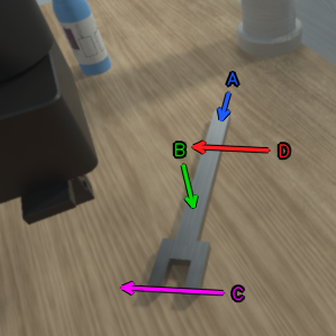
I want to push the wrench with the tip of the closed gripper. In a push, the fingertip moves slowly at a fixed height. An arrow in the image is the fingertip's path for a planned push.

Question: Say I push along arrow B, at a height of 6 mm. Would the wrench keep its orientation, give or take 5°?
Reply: Yes
